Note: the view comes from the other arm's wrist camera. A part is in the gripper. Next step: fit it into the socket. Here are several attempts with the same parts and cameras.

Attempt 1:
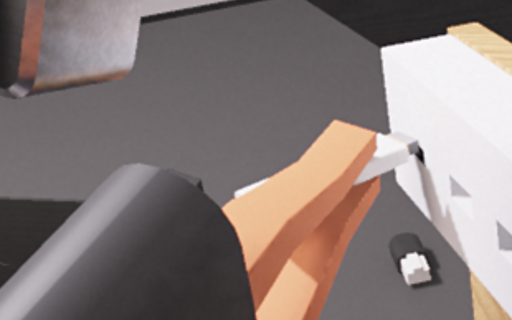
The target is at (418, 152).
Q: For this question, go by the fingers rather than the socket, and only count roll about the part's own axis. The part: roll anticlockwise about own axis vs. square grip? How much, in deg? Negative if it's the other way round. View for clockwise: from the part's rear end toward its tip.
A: +19
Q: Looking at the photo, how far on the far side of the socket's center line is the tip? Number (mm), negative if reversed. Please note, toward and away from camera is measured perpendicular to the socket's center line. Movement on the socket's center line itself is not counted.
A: +1.5
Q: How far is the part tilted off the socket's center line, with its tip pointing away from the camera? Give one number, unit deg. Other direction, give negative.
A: +17
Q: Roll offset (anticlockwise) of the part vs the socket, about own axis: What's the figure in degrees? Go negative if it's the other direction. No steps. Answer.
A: -1
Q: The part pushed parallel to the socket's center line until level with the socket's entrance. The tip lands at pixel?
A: (414, 139)
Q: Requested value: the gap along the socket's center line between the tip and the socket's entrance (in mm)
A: 1.7

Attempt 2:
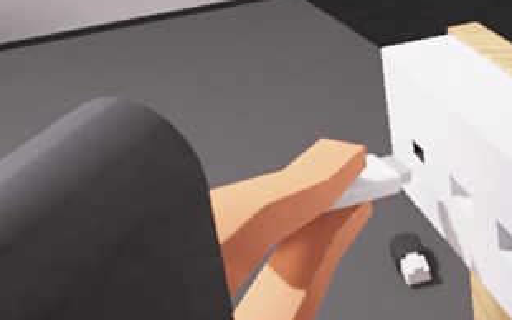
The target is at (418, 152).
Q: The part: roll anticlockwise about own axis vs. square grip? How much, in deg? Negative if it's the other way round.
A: -2
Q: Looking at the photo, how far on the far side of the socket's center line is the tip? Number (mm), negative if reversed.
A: -9.3
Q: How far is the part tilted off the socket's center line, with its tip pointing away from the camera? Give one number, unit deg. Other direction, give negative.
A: +20
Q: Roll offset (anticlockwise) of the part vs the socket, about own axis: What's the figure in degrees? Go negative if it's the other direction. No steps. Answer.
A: -9
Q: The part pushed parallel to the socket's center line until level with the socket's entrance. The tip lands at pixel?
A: (429, 162)
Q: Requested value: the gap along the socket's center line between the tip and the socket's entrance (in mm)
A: 8.6

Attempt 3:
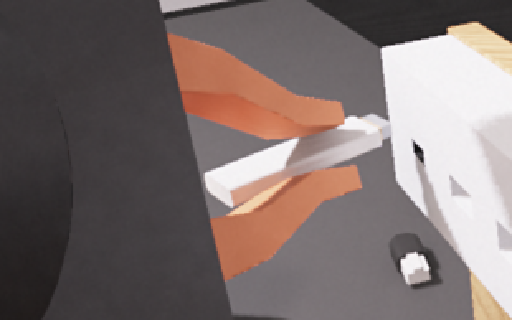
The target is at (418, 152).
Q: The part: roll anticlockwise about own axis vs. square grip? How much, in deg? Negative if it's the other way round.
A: -30
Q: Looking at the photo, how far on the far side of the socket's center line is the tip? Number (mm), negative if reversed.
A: +2.9
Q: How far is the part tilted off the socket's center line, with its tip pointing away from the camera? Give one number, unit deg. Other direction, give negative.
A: +15
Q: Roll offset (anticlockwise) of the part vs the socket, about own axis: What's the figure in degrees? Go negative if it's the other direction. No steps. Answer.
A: -2
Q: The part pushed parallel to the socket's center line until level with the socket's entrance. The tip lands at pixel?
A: (408, 118)
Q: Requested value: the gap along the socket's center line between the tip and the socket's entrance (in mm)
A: 8.1

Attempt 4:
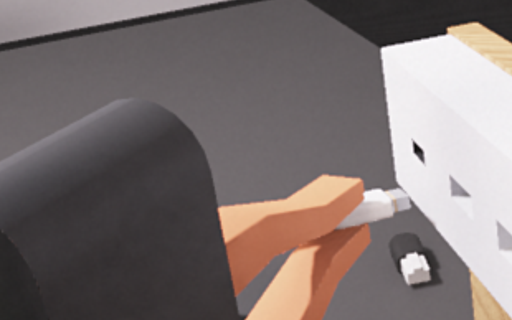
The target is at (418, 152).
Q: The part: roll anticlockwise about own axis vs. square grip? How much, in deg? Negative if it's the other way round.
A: +11
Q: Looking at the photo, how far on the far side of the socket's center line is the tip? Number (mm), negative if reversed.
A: +5.4
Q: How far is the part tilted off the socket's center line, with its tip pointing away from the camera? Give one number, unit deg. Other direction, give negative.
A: -2
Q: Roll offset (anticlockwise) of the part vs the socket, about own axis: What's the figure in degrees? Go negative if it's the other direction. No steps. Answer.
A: +11
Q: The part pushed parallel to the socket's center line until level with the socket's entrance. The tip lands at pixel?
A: (423, 193)
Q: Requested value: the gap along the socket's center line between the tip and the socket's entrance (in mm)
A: 5.9
